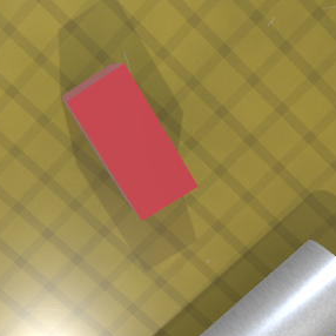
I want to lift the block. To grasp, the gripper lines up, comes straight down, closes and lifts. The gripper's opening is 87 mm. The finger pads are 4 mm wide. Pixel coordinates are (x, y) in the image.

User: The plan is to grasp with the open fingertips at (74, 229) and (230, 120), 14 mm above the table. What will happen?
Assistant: It's held firmly, and lifts cleanly.
